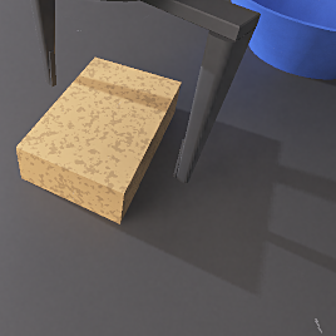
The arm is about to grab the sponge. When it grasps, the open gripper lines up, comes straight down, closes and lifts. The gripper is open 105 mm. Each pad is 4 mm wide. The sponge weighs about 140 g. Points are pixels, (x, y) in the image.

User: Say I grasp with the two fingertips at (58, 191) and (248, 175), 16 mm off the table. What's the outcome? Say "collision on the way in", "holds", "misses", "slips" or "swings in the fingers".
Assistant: slips
